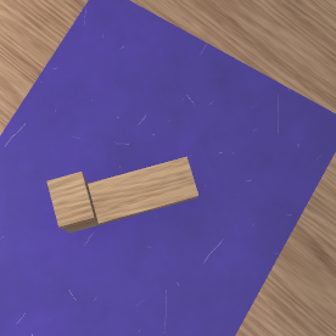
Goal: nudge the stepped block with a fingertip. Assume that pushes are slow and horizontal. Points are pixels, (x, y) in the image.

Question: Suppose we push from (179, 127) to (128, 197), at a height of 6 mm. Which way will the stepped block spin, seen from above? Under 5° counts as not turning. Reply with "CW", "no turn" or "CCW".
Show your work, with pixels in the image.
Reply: In the image, it goes mostly down.
The center of mass is at (106, 198).
The push's line passes right of the center of mass.
Pushing down, right of the center of mass, turns it clockwise.
Answer: CW
